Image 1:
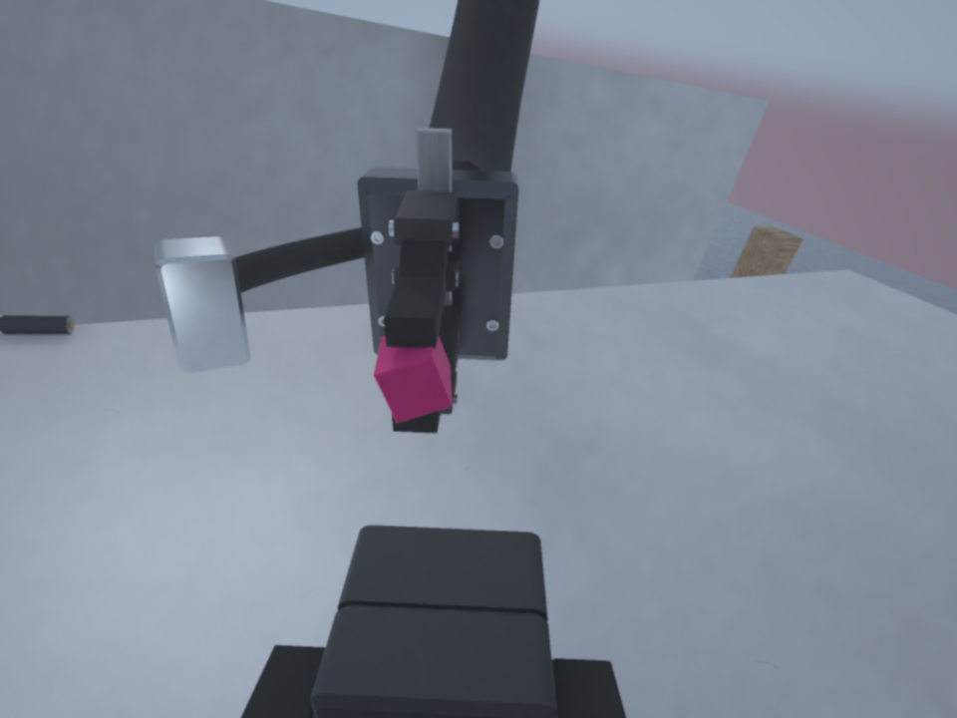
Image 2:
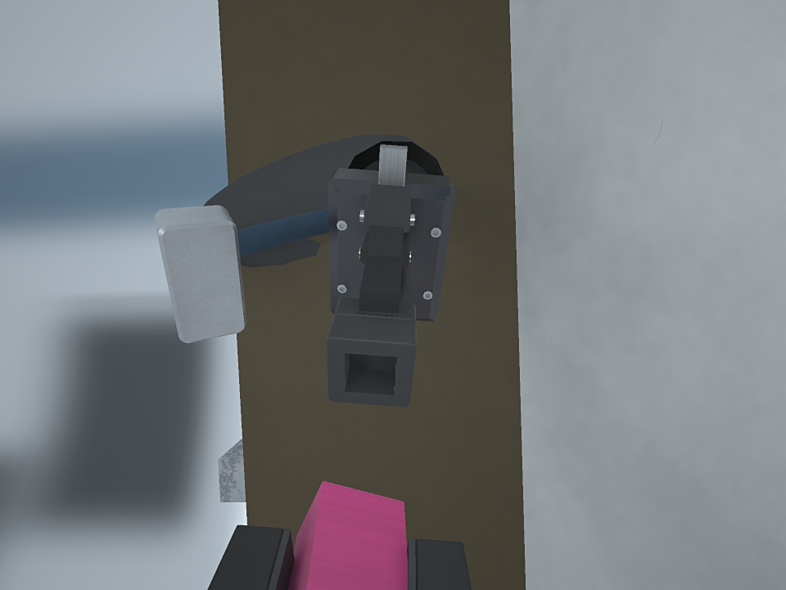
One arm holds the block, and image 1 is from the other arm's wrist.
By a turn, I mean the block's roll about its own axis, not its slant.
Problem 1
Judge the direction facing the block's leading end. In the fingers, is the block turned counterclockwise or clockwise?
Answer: Counterclockwise
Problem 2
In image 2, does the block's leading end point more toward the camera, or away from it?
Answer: Away
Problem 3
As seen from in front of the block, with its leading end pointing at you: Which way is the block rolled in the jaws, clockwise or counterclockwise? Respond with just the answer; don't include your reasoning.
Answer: Counterclockwise
